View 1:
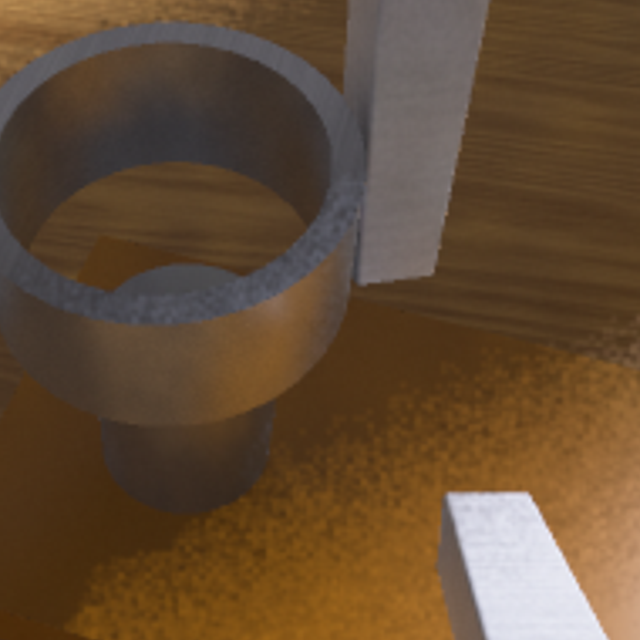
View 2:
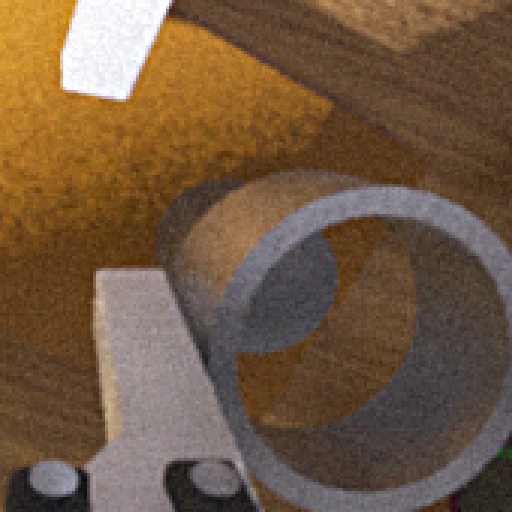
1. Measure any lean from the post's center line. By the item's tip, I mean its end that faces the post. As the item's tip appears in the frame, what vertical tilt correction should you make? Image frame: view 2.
Tip tilted up
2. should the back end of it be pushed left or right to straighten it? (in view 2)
left
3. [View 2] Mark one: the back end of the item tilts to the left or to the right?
right
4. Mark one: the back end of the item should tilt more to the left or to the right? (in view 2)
left
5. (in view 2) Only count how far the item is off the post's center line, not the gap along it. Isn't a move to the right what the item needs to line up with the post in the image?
No
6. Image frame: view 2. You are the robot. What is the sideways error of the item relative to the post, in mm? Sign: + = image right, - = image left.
+2.1 mm
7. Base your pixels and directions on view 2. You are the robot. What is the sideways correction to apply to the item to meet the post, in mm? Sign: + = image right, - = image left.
-2.1 mm
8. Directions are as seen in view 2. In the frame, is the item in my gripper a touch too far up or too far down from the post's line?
down
